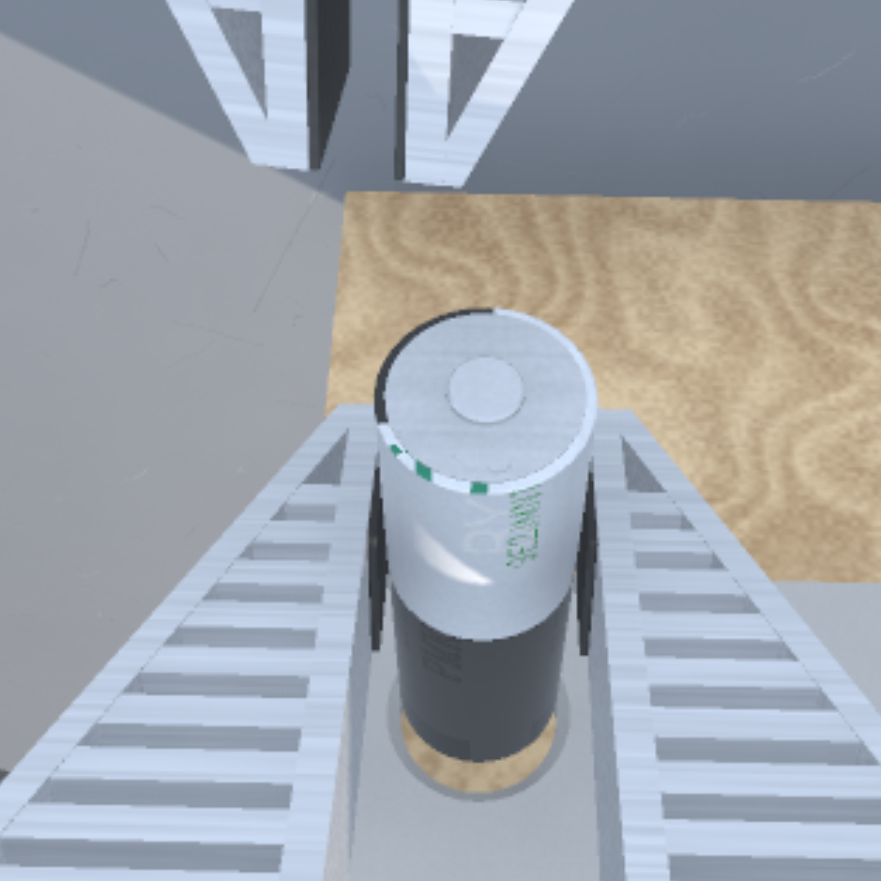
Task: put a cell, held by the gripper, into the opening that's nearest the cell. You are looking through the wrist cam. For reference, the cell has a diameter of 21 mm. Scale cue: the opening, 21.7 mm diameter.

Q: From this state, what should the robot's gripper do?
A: It's lined up and straight, so push it straight in.
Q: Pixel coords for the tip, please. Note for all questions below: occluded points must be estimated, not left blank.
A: (478, 687)
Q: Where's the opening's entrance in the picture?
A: (478, 711)
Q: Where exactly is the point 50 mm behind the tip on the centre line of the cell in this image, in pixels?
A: (483, 500)
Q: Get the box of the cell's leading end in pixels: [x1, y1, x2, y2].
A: [400, 615, 556, 762]
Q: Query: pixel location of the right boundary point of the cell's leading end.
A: (557, 689)
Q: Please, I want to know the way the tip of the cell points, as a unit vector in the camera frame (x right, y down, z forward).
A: [0.00, 0.55, 0.84]
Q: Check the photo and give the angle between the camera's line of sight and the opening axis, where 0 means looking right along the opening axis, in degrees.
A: 22°
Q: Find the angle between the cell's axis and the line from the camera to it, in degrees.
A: 23°
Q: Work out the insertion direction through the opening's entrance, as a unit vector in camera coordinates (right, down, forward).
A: [0.00, 0.55, 0.84]
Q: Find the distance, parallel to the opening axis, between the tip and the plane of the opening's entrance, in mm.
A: 8.5 mm
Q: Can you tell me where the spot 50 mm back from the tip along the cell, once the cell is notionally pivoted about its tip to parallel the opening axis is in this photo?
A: (482, 500)
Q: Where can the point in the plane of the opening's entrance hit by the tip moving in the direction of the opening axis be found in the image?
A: (478, 711)
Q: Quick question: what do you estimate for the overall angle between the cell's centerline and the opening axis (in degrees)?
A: 0°
